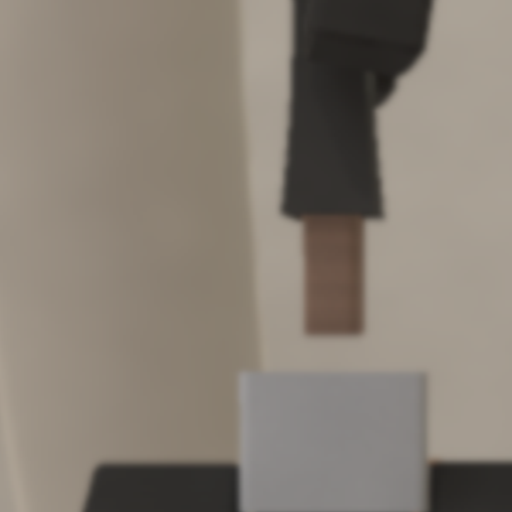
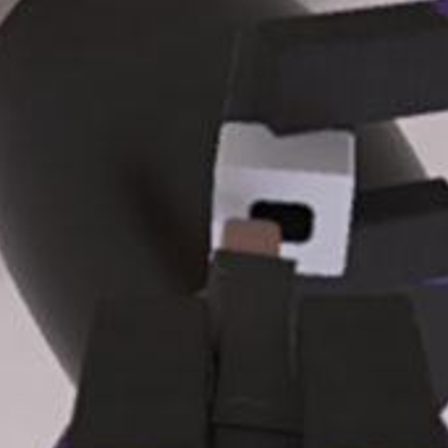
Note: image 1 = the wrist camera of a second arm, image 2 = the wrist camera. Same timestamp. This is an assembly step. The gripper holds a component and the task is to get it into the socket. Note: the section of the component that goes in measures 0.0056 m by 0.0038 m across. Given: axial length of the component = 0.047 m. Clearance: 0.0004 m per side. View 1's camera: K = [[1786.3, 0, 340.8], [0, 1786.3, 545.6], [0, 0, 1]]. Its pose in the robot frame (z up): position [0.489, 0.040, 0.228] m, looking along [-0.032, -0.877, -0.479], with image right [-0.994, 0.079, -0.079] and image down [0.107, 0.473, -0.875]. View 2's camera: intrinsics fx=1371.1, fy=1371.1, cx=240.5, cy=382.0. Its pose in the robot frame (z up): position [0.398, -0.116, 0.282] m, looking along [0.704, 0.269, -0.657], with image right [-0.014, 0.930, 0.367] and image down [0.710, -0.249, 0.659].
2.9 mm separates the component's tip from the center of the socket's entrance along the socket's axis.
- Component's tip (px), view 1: [334, 335]
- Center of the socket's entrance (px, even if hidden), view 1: [333, 376]
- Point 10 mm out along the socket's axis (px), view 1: [332, 226]
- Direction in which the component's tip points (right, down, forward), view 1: [0.00, 0.99, 0.12]
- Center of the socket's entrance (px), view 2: [280, 222]
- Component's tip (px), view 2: [249, 234]
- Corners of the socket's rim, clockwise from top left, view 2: [250, 200], [313, 205], [310, 243], [248, 238]
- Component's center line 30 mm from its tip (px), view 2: [253, 432]
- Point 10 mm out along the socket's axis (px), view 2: [276, 278]
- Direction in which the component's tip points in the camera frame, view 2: [0.00, -0.63, 0.78]
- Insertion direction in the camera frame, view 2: [0.06, -0.63, 0.78]
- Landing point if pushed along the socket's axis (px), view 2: [251, 219]
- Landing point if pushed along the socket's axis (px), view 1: [334, 378]
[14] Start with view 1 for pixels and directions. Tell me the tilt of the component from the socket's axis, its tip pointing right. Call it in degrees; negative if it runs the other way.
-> 0.0
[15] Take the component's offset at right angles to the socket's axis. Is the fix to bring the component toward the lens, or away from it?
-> Toward the lens, 3.0 mm.
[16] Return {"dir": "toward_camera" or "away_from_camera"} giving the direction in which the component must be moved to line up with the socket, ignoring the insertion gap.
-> {"dir": "toward_camera"}
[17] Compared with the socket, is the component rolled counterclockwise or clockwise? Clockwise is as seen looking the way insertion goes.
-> Clockwise
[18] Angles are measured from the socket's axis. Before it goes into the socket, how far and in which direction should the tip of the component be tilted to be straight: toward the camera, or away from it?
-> 4.0° toward the camera
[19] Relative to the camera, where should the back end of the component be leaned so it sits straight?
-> Away from the camera
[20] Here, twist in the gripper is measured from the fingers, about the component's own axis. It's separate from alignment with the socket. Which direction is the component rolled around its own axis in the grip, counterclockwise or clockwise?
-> Clockwise
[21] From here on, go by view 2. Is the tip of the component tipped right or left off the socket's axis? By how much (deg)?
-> Left, 4.0°
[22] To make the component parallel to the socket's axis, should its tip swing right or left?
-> Right
